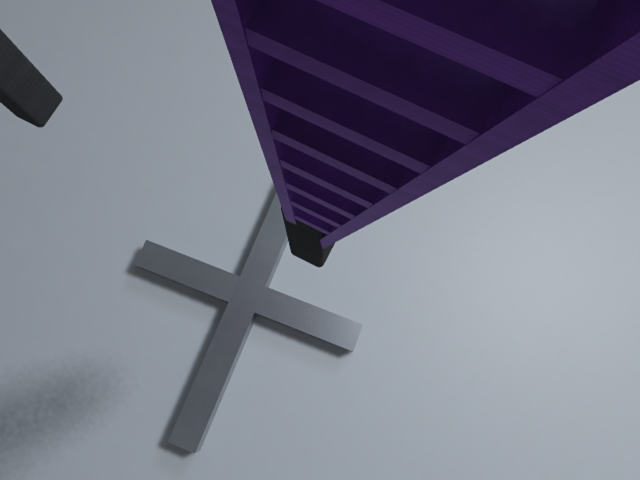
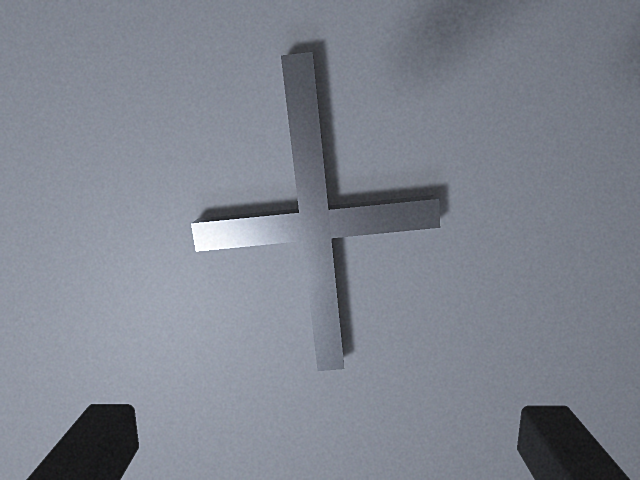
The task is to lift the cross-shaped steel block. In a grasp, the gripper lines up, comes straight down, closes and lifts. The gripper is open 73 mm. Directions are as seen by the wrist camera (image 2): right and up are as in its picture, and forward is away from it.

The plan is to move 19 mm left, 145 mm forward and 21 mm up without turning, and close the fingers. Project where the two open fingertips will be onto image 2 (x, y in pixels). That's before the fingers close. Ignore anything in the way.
(214, 270) and (356, 270)

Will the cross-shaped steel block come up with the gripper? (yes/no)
yes

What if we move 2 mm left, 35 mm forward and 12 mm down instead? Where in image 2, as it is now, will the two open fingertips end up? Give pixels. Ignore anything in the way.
(183, 416) and (453, 417)
